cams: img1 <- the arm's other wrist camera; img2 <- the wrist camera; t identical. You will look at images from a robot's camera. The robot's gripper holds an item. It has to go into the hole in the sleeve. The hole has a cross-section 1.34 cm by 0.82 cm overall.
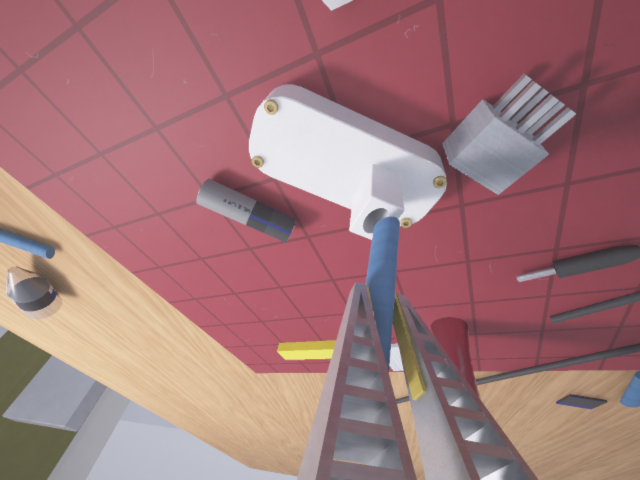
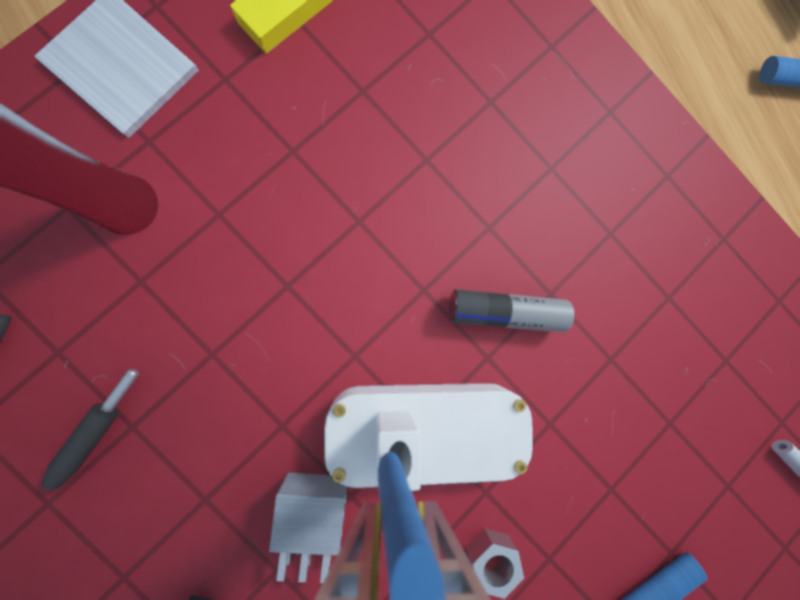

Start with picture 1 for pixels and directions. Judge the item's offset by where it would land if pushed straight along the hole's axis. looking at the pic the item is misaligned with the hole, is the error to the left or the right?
to the right
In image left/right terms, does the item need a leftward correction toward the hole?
Yes
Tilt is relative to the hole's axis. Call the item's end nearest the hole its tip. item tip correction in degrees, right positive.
-5.3
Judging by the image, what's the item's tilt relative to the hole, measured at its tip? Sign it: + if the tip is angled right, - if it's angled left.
5.3°
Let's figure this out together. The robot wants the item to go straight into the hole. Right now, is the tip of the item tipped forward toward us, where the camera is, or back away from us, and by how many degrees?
Forward toward us, 8.1 degrees.
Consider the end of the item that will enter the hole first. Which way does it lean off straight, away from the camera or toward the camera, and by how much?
Toward the camera, 8.1°
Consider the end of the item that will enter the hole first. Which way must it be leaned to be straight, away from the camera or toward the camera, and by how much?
Away from the camera, 8.1°
